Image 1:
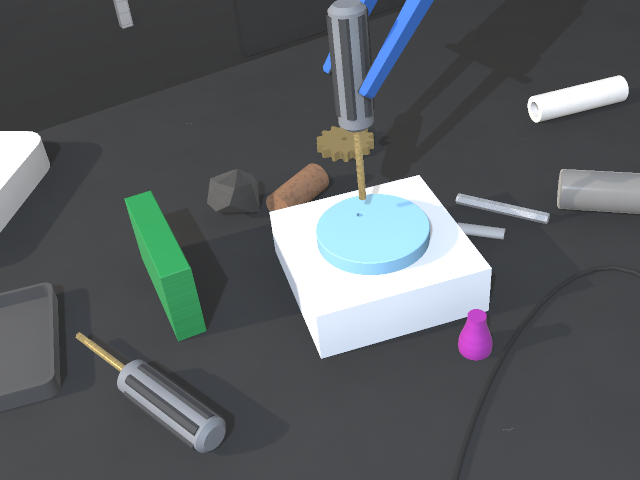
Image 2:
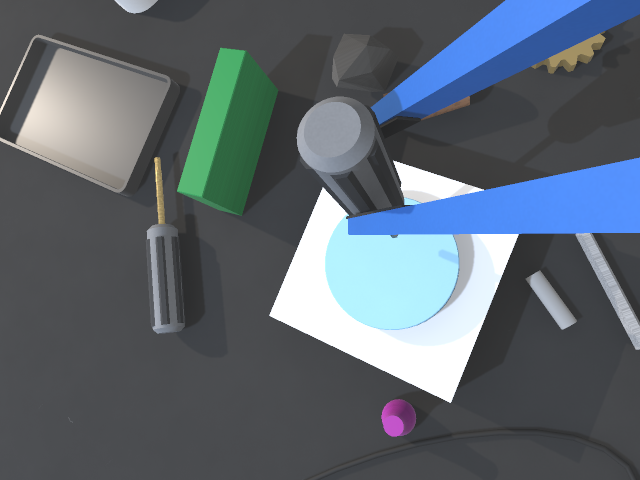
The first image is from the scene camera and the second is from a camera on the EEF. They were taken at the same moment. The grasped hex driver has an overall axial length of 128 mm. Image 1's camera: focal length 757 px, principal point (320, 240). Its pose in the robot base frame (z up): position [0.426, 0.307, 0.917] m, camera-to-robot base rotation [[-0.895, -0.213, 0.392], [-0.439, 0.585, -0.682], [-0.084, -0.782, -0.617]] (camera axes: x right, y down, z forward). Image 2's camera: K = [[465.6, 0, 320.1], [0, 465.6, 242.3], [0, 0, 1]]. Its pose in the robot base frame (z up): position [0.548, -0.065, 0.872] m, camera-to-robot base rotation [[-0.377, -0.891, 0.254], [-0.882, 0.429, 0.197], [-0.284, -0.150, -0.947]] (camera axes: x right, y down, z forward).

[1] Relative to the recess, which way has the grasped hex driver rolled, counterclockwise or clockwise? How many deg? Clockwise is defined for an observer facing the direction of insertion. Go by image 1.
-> Hard to tell from this view: somewhere between 9.0° counterclockwise and 38.0° counterclockwise. A closer look or another angle would help.

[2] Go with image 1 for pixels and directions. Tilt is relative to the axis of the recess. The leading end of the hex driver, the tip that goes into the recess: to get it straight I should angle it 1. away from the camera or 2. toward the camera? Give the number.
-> 1

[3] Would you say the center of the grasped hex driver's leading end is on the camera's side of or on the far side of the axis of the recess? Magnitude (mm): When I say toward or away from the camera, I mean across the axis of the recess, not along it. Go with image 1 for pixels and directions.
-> Far side, 1 mm

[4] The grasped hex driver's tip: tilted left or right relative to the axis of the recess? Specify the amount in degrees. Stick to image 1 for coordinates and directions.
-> Right, 1.1°

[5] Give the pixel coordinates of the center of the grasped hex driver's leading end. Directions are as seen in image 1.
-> (362, 198)

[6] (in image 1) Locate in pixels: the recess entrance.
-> (360, 214)

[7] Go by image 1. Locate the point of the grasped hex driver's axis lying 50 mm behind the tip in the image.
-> (357, 130)

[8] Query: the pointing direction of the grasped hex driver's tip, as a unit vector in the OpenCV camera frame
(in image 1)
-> [0.10, 0.80, 0.59]

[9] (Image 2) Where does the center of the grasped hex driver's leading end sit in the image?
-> (395, 231)

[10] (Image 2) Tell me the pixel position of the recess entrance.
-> (394, 234)

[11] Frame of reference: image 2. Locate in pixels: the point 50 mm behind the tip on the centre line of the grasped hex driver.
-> (380, 207)

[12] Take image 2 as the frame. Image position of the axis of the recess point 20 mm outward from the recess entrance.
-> (389, 227)

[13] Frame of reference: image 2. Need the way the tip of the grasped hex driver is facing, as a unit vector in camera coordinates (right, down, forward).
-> [0.28, 0.18, 0.94]

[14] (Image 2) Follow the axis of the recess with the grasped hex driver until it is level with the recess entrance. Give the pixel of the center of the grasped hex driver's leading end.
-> (398, 235)

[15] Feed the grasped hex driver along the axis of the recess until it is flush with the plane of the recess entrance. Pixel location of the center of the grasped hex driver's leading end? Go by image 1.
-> (363, 213)

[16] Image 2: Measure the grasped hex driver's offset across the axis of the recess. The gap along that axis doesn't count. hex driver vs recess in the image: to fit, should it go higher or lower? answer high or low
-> high

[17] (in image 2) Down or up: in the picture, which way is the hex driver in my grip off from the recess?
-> down
